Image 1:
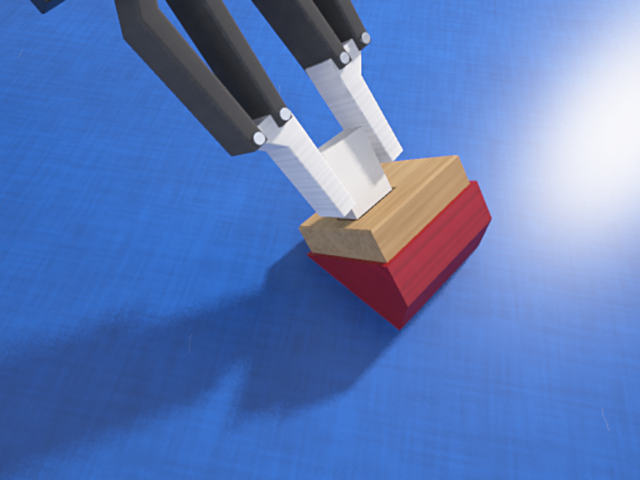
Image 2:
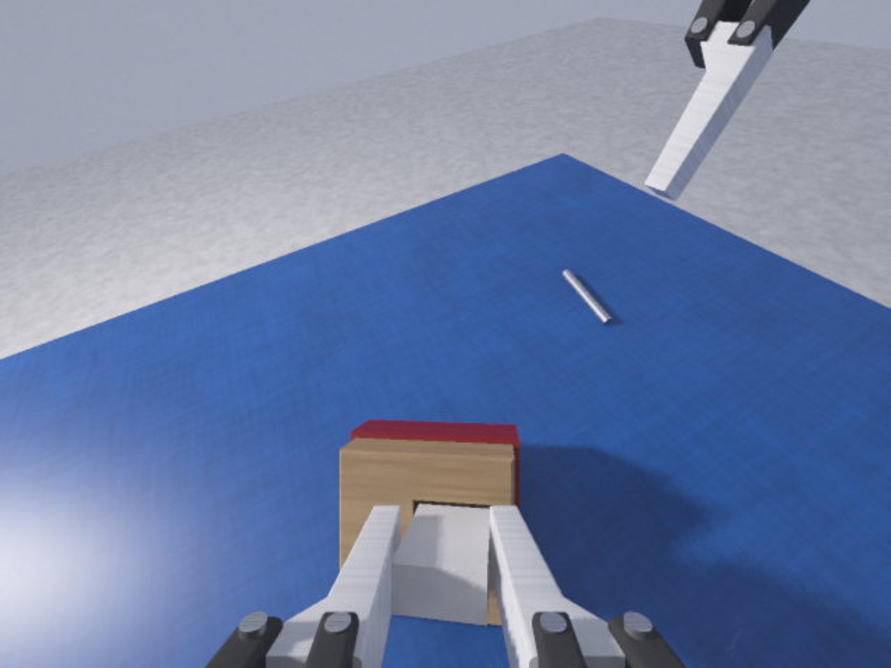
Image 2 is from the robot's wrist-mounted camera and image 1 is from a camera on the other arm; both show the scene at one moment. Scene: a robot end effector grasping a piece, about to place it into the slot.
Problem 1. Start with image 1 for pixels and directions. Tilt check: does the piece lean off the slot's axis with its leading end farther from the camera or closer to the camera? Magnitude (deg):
0.3° closer

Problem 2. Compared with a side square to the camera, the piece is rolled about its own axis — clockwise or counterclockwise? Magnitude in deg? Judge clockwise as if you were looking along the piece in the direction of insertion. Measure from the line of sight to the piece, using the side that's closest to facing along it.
34.8° counterclockwise

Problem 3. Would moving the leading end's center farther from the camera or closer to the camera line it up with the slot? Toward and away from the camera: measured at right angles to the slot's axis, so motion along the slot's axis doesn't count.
Farther

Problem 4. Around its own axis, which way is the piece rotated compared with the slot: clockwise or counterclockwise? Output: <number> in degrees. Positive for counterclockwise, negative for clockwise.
0.0
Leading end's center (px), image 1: x=365, y=203
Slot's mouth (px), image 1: x=366, y=203
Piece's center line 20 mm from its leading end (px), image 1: x=347, y=166
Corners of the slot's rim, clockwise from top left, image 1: x=335, y=220, x=374, y=187, x=397, y=186, x=357, y=221
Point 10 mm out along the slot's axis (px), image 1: x=357, y=185
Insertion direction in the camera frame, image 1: [0.46, 0.81, 0.37]
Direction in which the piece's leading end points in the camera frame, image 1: [0.45, 0.81, 0.37]
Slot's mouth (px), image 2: x=452, y=526
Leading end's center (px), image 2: x=454, y=525
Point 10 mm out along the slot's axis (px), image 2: x=448, y=543
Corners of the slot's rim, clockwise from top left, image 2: x=412, y=499, x=493, y=505, x=493, y=554, x=412, y=547
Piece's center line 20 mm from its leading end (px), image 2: x=445, y=561
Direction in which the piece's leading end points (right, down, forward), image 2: [0.15, 0.00, 0.99]
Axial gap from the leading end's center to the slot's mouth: 0 mm
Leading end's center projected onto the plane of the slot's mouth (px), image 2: x=454, y=525
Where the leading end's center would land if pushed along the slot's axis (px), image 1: x=366, y=204
